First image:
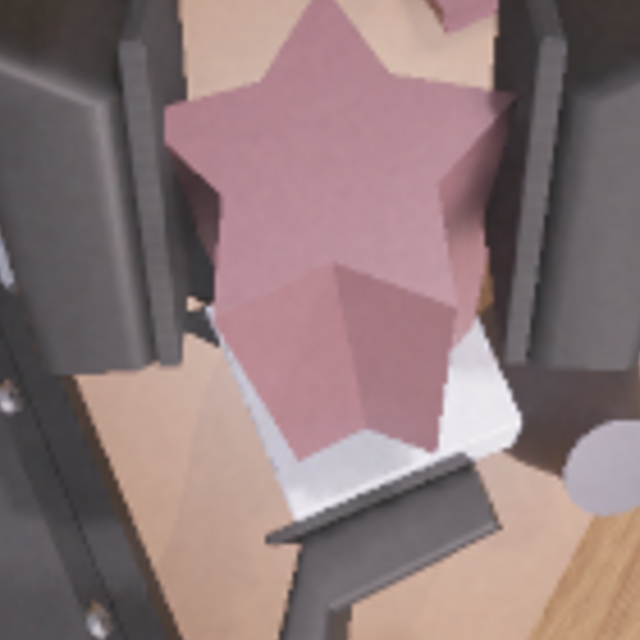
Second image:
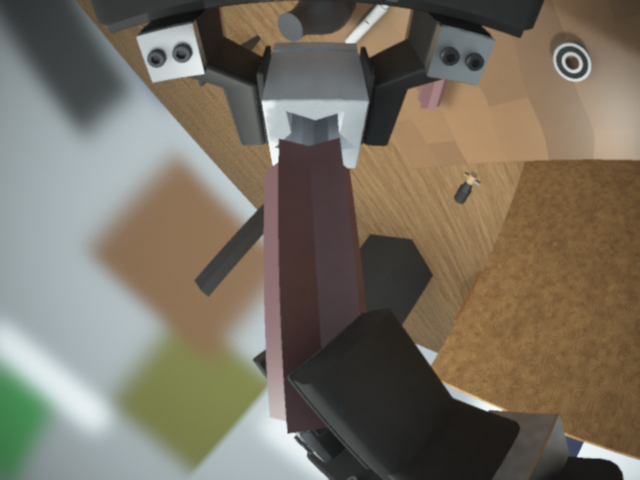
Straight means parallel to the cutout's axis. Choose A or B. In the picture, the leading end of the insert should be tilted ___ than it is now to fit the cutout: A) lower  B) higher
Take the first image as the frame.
B
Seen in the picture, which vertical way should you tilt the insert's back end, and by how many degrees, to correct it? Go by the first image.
Down, 4°
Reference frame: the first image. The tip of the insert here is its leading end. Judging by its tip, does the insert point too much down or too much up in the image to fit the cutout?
down
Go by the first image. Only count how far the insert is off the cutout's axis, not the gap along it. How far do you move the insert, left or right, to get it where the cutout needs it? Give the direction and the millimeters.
1.0 mm left
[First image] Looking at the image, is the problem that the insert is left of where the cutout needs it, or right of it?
It's right of it.
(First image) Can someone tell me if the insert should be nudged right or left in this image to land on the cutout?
It should be nudged left.
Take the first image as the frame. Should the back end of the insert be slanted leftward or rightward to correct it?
It should be slanted leftward.
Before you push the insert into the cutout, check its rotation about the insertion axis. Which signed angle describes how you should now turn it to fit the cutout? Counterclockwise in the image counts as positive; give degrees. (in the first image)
+2°
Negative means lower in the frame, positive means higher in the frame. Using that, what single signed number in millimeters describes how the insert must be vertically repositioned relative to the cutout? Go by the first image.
+1.9 mm
